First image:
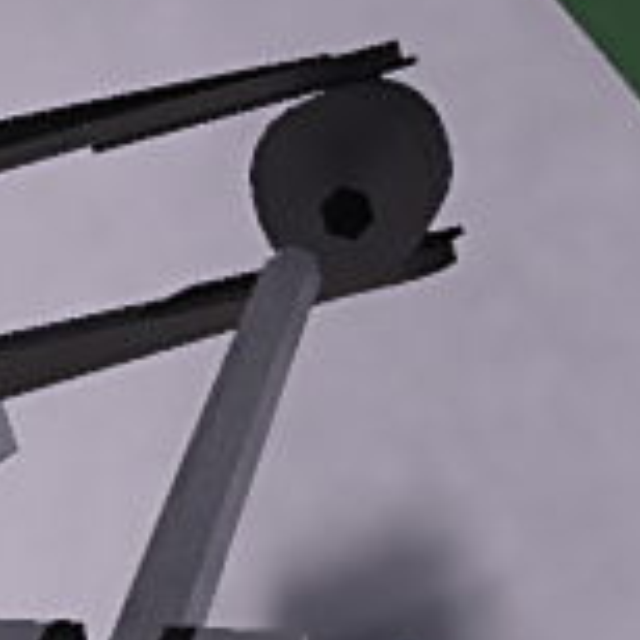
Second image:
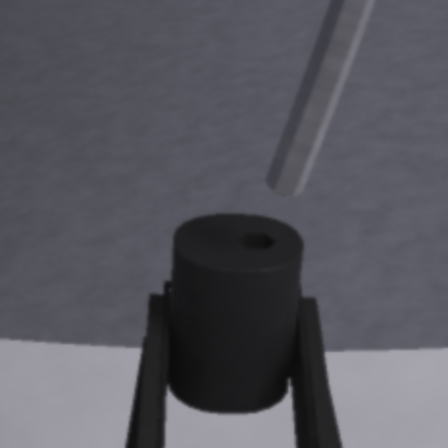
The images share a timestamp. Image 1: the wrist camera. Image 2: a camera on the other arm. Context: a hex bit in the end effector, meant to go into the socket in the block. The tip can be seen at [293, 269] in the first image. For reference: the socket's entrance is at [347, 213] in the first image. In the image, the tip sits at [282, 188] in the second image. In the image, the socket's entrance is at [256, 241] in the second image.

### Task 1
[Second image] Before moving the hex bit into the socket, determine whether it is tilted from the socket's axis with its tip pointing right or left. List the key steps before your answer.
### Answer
Tip at [282, 188]
20 mm back along its center line: [331, 58]
If it were straight, that would be at [293, 48]
The difference has a component of 39.2 px right
At about 7.66 px/mm, that's 39.2 / 7.66 = 5.1 mm
Its back end leans asin(5.1 / 20) = 15° that way, so its tip points left
Answer: left
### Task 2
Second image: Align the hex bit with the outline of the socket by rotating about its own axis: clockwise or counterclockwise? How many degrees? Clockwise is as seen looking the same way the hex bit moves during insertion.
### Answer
counterclockwise, 4 deg
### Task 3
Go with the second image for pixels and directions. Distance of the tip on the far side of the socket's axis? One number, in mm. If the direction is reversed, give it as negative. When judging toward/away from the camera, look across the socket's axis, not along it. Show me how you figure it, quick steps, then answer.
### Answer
Tip at [282, 188], socket at [256, 241]
Gap along the axis ≈ 10.6 mm
Pushed straight in, it lands at [277, 255]
Its miss has a component of 13.3 px towards the camera
Scale that way ≈ 3.24 px/mm
Offset = 13.3 / 3.24 = 4.1 mm
Answer: -4.1
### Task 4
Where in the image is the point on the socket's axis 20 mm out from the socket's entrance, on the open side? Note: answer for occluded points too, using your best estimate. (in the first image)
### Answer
[315, 247]
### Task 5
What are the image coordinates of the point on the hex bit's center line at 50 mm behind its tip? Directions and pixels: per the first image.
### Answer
[170, 598]
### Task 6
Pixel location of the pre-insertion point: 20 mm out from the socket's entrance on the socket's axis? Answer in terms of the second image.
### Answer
[265, 112]
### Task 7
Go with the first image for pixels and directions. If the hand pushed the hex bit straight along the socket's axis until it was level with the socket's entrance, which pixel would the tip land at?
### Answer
[311, 250]
